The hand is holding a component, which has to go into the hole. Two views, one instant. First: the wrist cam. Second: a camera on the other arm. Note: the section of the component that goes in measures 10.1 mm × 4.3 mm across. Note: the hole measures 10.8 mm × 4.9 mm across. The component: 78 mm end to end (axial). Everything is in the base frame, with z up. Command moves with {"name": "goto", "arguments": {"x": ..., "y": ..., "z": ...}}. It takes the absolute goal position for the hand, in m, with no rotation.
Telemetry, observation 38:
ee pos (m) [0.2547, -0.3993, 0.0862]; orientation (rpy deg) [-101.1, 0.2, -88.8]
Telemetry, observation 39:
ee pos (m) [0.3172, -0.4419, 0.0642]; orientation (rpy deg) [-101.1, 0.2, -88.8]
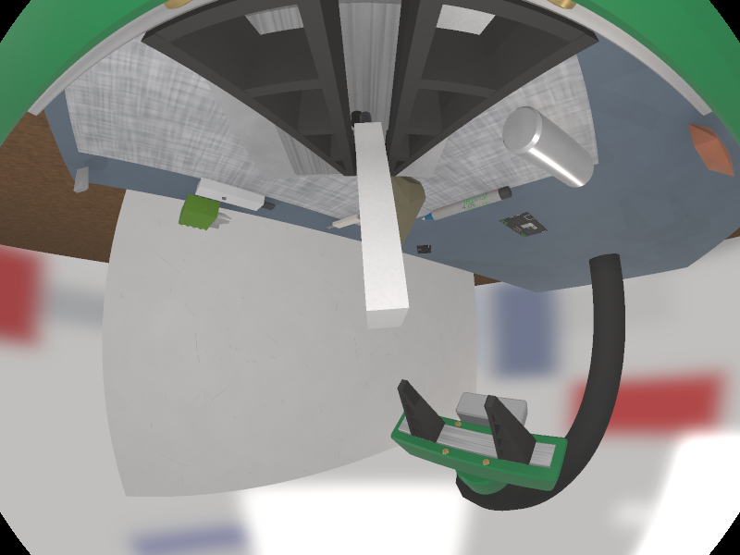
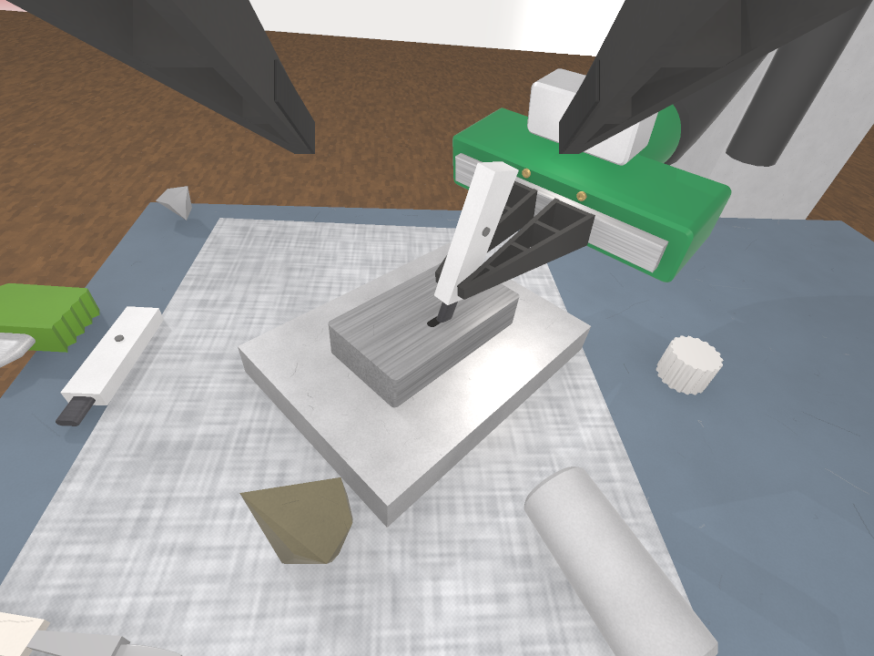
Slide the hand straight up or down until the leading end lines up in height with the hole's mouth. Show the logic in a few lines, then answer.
Now at [0.3172, -0.4419, 0.0642]
Move by [0.0000, 0.0000, -0.0029]
x: 0.3172 + 0.0000 = 0.3172
y: -0.4419 + 0.0000 = -0.4419
z: 0.0642 - 0.0029 = 0.0613
=> {"name": "goto", "arguments": {"x": 0.3172, "y": -0.4419, "z": 0.0613}}

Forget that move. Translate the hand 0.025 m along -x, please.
{"name": "goto", "arguments": {"x": 0.2922, "y": -0.4419, "z": 0.0642}}

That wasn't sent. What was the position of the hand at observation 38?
[0.2547, -0.3993, 0.0862]
